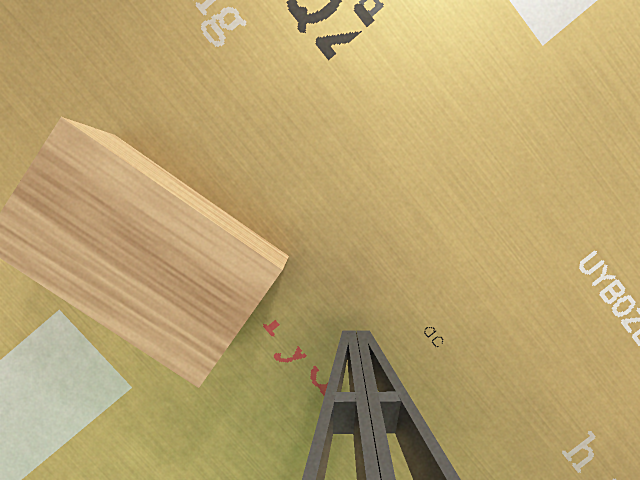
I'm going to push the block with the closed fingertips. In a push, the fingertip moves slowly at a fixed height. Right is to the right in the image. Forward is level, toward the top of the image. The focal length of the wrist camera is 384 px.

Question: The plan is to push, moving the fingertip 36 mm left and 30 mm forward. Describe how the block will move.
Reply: It slides, and turns counterclockwise by about 20° (seen from above).

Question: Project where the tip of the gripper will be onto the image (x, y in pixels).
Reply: (200, 214)

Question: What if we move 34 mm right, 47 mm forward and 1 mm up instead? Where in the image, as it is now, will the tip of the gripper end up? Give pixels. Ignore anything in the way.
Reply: (505, 137)

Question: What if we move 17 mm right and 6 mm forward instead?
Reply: (428, 311)
